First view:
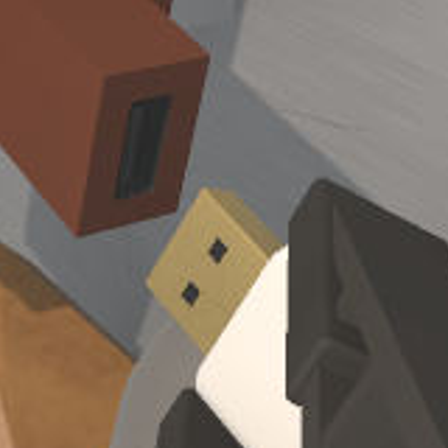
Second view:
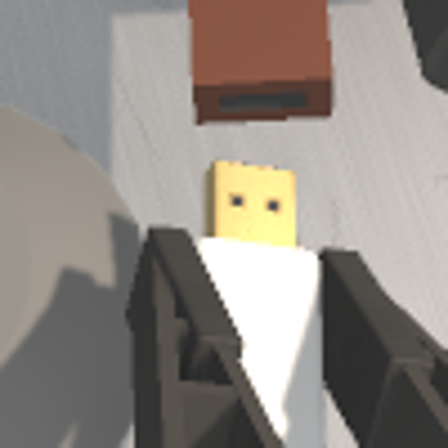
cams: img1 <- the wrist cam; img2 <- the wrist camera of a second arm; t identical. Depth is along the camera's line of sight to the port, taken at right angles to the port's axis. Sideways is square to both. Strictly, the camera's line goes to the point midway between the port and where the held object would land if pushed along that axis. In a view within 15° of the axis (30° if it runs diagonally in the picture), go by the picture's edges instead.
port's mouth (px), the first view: (142, 148)
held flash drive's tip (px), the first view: (187, 236)
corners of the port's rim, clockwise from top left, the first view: (131, 102), (173, 93), (153, 191), (112, 202)
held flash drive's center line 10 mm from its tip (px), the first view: (246, 302)
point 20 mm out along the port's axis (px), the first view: (256, 266)
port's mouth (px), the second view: (263, 101)
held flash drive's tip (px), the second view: (249, 171)
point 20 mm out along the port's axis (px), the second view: (271, 233)
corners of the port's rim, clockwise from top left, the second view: (219, 96), (306, 91), (306, 107), (220, 111)
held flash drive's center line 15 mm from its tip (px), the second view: (251, 273)
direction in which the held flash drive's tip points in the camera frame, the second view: [-0.01, -0.81, 0.59]
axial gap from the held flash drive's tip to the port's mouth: 11.3 mm
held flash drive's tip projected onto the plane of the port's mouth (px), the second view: (245, 98)
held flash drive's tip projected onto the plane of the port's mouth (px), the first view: (127, 170)
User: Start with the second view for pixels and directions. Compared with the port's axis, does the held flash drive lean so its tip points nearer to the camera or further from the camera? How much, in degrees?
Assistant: further, 0.1°
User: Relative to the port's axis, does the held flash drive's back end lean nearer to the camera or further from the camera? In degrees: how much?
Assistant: nearer, 0.1°
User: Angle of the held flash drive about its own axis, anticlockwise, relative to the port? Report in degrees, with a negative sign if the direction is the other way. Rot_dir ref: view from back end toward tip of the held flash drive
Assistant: -21.4
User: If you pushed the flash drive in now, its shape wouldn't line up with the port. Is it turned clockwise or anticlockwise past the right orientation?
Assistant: It's turned clockwise past it.
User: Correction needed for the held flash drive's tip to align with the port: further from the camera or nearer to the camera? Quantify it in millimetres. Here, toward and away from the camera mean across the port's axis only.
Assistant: further, 1.5 mm
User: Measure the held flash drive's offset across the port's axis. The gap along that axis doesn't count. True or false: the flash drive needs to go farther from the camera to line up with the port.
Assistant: True
